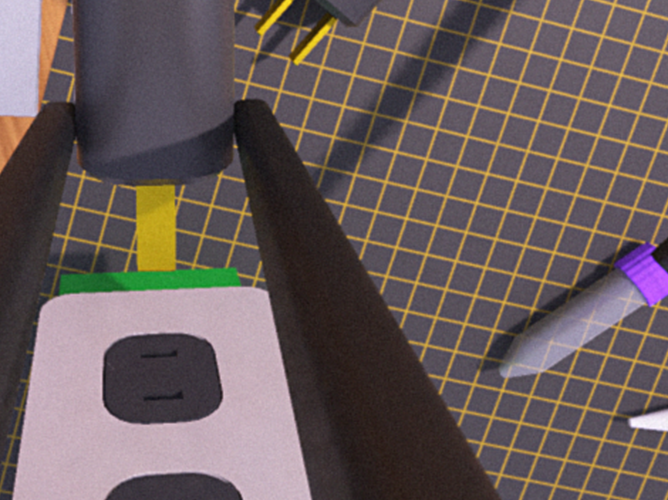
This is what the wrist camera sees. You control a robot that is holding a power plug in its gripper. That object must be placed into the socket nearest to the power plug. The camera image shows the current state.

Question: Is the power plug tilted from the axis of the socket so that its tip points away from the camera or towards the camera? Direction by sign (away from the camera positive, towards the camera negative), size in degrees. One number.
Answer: 0.0

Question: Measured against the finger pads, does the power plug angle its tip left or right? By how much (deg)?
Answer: 0.0 deg

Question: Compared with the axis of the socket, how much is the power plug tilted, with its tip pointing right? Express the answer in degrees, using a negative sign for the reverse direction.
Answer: 0.0

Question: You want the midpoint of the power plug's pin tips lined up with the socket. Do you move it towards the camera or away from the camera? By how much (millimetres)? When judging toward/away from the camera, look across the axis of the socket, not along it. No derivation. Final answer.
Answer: 9.1 mm away

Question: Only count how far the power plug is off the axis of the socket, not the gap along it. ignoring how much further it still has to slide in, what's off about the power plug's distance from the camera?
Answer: it's too close
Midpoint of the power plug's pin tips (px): (156, 251)
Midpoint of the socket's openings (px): (160, 373)
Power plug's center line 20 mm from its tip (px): (155, 142)

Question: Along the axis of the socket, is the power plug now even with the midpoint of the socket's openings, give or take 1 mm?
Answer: No
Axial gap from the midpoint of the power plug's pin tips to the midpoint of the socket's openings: 30.2 mm
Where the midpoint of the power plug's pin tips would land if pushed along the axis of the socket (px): (158, 405)
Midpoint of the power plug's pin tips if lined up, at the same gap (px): (159, 227)
